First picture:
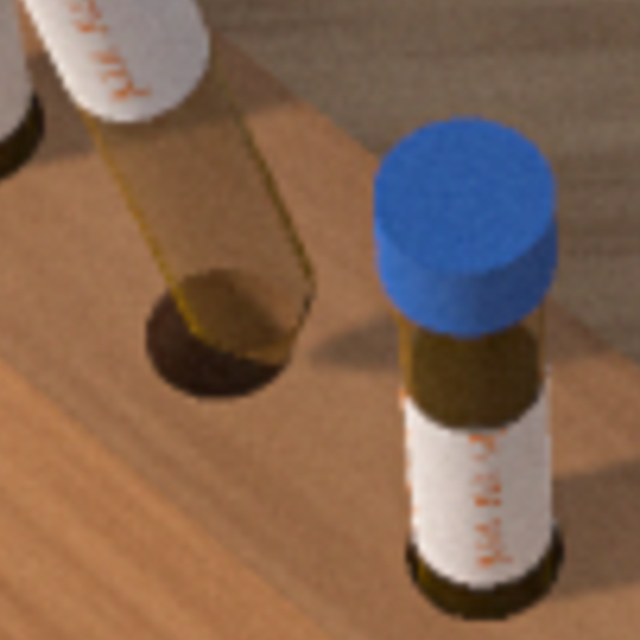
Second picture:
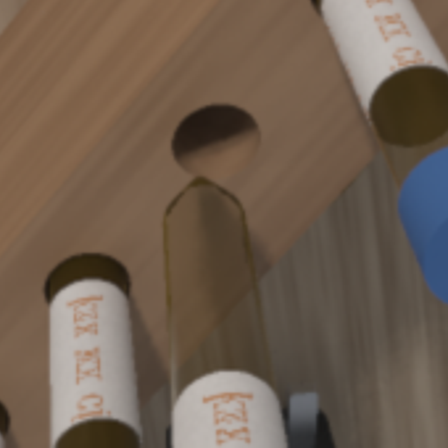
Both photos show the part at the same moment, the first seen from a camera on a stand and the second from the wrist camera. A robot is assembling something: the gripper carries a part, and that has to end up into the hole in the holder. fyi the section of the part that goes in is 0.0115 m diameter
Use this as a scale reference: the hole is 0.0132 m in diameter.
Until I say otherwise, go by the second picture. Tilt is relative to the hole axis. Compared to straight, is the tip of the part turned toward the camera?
No
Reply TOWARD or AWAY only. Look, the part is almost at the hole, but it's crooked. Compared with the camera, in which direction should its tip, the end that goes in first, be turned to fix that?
TOWARD
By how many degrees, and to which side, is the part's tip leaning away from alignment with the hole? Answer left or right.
2 degrees, right
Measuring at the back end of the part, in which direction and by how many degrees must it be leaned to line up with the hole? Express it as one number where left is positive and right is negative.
-2°
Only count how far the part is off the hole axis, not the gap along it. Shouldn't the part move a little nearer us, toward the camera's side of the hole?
Yes
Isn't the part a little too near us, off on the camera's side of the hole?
No
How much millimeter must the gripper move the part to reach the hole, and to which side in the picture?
4 mm to the right
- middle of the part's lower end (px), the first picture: (275,348)
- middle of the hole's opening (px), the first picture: (221,334)
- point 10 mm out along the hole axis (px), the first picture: (212,271)
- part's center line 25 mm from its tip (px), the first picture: (206,204)
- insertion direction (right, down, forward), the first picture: [0.00, 0.52, 0.85]
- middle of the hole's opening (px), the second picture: (216,142)
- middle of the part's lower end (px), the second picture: (200,184)
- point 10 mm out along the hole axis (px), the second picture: (226,186)
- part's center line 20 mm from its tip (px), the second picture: (209,264)
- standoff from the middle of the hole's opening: 3 mm
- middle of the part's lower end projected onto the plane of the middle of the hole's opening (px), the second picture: (197,172)
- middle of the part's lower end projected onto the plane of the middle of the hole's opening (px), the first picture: (277,365)
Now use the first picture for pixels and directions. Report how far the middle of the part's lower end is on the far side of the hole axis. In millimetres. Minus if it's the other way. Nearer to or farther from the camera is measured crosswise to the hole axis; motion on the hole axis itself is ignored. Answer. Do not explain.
-4
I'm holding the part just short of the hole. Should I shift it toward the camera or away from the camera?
I should shift it away from the camera.
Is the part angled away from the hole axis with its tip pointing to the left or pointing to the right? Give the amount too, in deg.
10 degrees right
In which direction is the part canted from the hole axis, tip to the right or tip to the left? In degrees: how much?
10 degrees right
